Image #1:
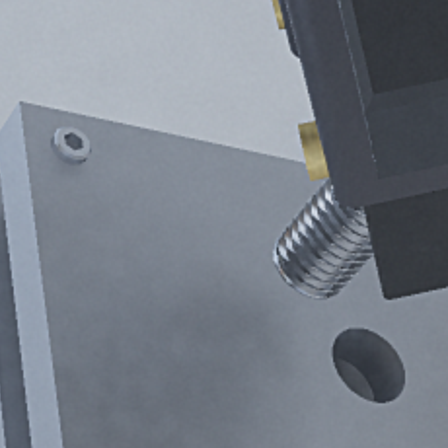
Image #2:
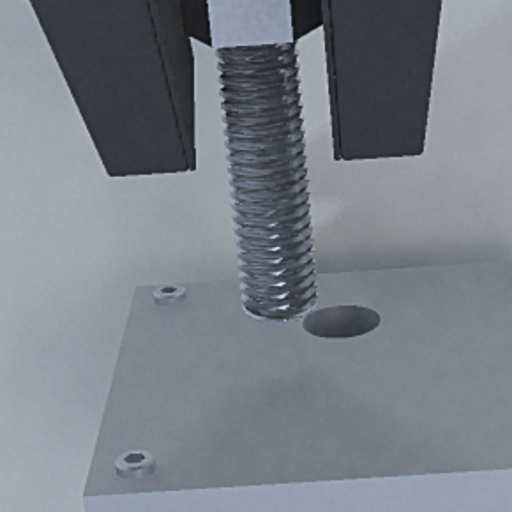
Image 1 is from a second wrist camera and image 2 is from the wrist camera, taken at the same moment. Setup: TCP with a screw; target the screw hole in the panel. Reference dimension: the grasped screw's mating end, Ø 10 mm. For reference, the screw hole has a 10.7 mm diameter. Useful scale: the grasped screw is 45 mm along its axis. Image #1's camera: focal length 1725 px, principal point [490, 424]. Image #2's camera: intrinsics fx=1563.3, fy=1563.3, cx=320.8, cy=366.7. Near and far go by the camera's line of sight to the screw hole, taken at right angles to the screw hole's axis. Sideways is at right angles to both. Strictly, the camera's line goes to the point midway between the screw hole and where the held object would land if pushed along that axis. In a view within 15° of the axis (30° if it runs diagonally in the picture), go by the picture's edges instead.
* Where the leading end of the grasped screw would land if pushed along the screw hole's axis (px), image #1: [274, 300]
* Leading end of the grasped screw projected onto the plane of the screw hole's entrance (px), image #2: [285, 364]
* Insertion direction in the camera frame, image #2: [0.07, 0.89, 0.44]
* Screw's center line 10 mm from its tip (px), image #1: [348, 219]
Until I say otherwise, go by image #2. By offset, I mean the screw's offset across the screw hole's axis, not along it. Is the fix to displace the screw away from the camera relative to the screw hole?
Yes
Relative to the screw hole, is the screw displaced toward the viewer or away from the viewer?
Toward the viewer
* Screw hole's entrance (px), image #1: [369, 365]
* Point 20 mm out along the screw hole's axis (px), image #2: [331, 182]
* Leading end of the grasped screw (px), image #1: [307, 265]
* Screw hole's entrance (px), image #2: [341, 321]
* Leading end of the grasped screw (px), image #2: [280, 307]
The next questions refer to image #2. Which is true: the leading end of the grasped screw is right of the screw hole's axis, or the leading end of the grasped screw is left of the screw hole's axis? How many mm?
Left, 7.8 mm
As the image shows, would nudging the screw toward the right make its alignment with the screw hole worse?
No
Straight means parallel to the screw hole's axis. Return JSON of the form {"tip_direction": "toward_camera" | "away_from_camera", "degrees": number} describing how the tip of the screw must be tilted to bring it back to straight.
{"tip_direction": "toward_camera", "degrees": 2}
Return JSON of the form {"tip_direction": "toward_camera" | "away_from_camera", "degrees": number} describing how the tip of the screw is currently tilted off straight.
{"tip_direction": "away_from_camera", "degrees": 2}
